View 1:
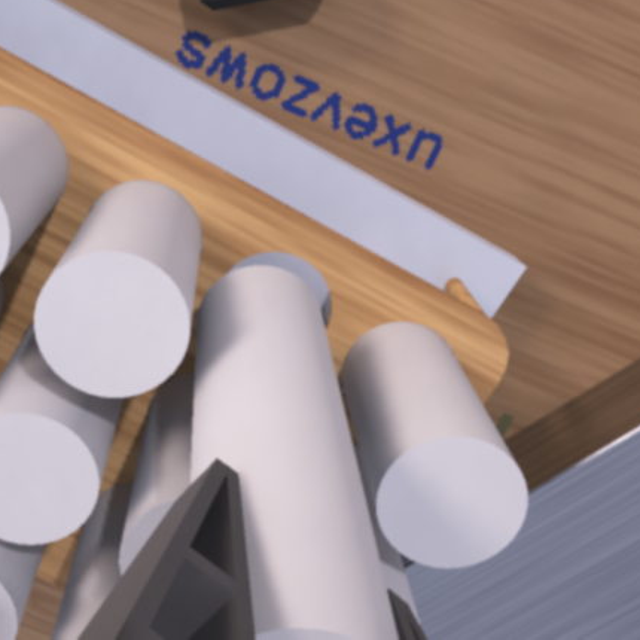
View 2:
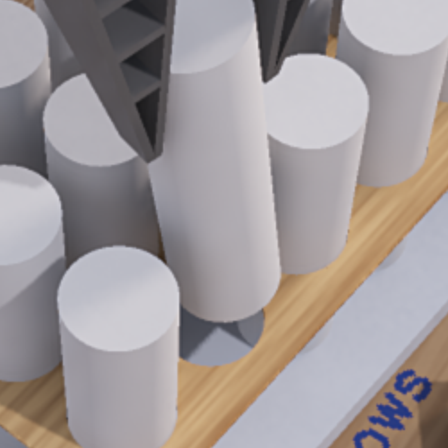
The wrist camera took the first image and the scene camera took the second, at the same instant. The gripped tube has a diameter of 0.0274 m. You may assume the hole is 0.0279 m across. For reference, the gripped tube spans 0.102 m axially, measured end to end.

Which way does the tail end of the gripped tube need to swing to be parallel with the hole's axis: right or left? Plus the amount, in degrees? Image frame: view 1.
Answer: left, 1°
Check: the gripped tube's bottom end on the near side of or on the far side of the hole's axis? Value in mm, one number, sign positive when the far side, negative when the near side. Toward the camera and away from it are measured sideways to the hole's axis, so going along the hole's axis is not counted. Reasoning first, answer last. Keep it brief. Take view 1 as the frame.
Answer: View 1: tip at [259, 320], hole at [273, 308]
View 2: tip at [225, 276], hole at [210, 318]
Let g be the gap along the axis, d the offset away from view 1's camera, and s the offset to the right in view 1
s ≈ -3.4 mm
In view 1 it looks 2.4 mm out along the axis: 0.35 g + 0.94 d + 0.02 s = 2.4
In view 2 it looks 10.6 mm out along the axis: 0.5 g + 0.02 d - 0.87 s = 10.6
Solving: g = 15.4 mm, d = -3.1 mm
Final answer: -3.1
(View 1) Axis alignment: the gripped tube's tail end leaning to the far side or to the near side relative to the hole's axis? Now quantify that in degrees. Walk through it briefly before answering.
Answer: If it were straight, the gripped tube would be seen about 21° from end-on
It's seen about 27° from end-on
Its tail end leans 27 - 21 = 6° to the far side, so its tip points to the near side
Final answer: far side, 6°
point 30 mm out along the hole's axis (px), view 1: [278, 358]
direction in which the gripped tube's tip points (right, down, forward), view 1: [0.02, -0.38, 0.92]
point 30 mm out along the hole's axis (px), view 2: [213, 256]
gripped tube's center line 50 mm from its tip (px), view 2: [208, 162]
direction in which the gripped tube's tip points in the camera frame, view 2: [0.15, 0.45, 0.88]
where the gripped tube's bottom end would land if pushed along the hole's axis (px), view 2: [223, 307]
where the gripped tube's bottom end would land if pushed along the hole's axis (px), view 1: [257, 296]
